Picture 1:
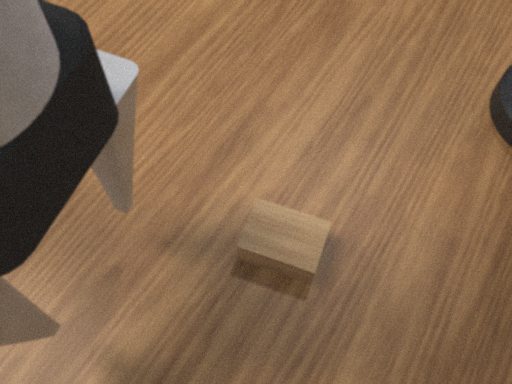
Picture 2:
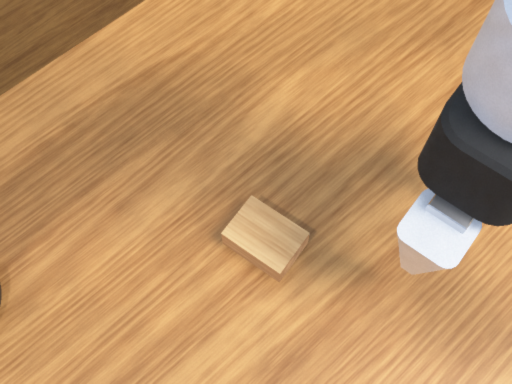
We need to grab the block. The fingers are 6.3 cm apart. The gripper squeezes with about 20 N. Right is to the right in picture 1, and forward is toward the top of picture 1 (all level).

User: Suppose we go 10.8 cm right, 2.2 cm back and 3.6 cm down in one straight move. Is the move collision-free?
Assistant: No
